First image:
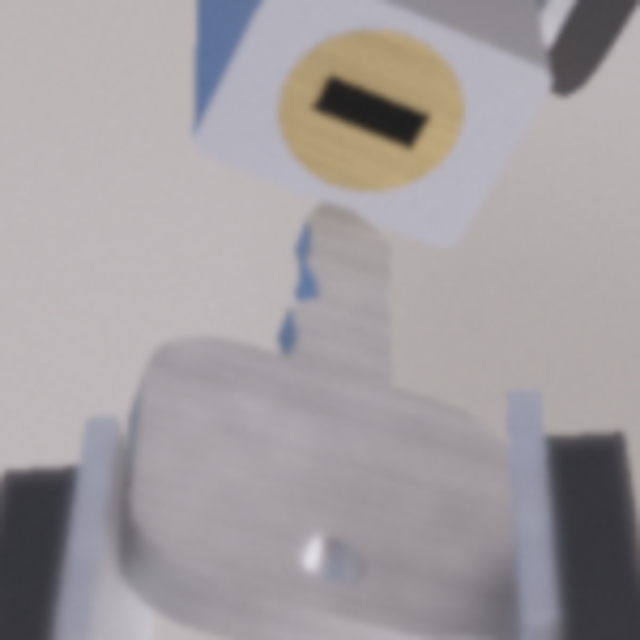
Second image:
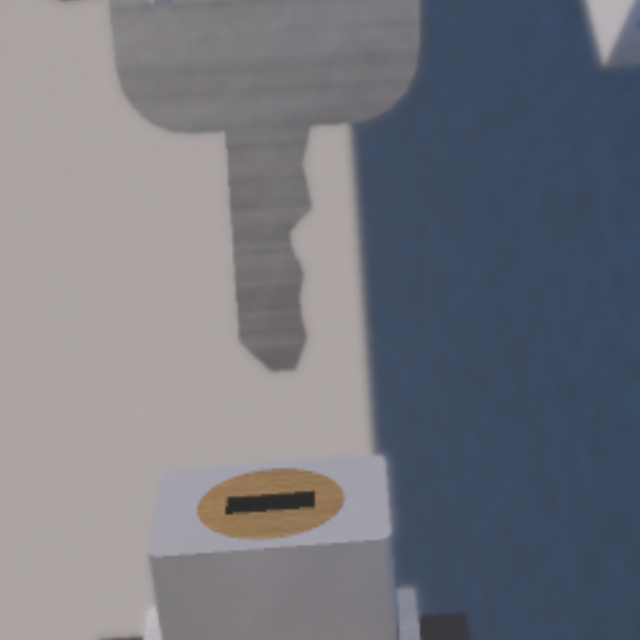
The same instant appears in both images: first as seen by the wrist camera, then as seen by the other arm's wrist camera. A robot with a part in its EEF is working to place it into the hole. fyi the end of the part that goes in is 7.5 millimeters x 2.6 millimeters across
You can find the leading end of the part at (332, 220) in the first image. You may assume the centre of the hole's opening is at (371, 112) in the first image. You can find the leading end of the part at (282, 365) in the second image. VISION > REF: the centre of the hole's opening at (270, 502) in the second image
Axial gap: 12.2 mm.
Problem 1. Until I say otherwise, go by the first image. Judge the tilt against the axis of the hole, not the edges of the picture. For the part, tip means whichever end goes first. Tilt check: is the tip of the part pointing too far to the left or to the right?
right
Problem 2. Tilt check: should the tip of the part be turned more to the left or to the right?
left
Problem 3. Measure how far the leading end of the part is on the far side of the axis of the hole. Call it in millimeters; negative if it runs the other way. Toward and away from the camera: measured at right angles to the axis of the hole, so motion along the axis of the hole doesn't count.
1.2
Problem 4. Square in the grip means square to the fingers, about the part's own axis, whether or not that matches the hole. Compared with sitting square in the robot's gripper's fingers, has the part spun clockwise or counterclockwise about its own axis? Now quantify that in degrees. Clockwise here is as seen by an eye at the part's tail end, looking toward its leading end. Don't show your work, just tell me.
24° clockwise
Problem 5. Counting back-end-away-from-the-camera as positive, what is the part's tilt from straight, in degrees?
-2 degrees
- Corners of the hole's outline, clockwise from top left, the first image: (329, 72), (432, 114), (411, 150), (310, 109)
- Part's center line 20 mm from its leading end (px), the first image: (328, 383)
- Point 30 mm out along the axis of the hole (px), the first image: (389, 354)
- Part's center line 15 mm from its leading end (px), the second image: (273, 197)
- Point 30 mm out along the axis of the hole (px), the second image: (232, 174)
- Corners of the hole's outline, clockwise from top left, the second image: (226, 497), (315, 491), (315, 508), (225, 514)
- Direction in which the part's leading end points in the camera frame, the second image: [0.03, 0.82, 0.57]
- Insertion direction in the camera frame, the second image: [0.08, 0.83, 0.55]
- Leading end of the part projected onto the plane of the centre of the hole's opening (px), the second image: (295, 487)
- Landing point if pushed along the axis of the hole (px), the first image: (327, 129)
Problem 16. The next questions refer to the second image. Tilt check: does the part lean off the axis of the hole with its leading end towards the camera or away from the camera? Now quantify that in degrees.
1° away
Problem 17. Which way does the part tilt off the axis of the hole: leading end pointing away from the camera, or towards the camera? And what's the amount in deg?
1° away
